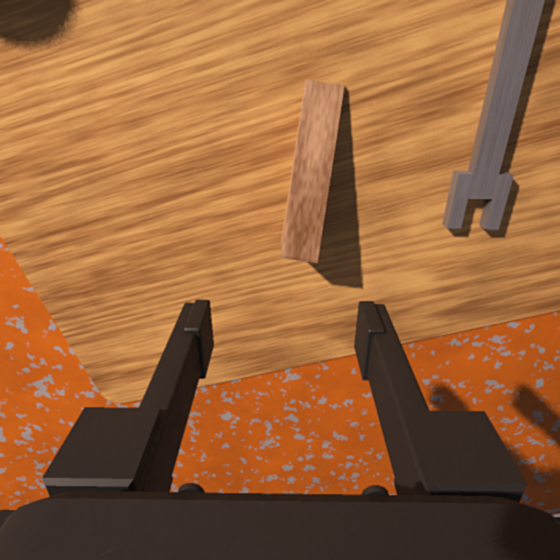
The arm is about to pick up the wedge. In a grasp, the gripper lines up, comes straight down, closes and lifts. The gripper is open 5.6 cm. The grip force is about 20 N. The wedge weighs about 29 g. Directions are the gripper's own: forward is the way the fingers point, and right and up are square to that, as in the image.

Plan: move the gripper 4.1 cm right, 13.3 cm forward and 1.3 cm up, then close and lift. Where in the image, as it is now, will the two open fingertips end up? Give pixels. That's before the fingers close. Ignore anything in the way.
[304, 197] and [388, 198]

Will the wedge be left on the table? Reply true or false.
true

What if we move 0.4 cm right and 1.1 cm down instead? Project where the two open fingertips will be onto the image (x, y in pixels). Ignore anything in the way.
[224, 346] and [363, 348]

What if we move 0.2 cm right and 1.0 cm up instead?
[215, 300] and [363, 301]
